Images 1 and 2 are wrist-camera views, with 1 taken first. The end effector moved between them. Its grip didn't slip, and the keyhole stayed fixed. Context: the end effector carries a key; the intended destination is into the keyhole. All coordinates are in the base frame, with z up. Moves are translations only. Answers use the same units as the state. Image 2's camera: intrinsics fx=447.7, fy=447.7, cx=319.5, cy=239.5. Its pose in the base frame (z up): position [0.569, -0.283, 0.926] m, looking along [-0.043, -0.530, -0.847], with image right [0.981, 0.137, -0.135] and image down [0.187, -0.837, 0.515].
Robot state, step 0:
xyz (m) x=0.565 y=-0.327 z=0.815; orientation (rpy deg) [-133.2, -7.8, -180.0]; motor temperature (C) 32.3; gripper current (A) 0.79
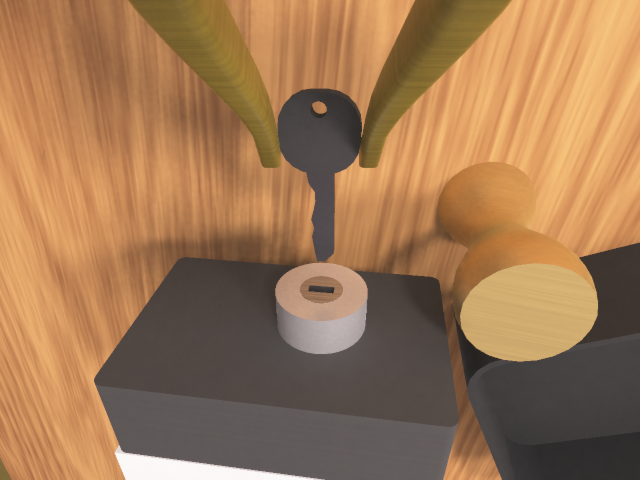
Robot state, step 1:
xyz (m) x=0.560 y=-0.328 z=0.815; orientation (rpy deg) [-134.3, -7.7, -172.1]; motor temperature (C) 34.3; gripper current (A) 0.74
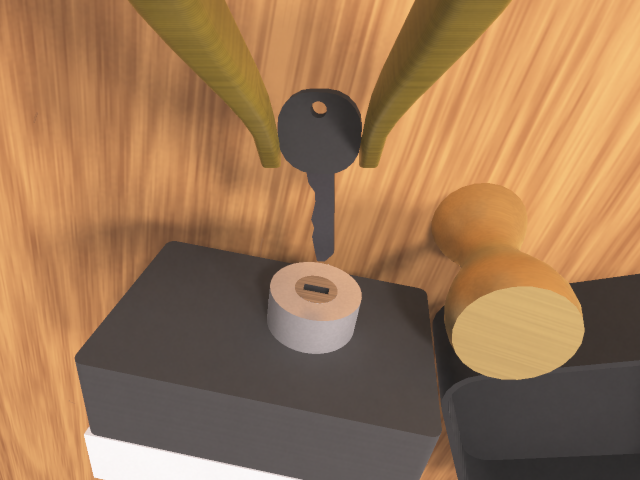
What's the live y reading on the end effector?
-0.328 m

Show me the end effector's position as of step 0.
x=0.565 y=-0.327 z=0.815

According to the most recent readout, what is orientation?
[-134.3, -7.7, -172.1]
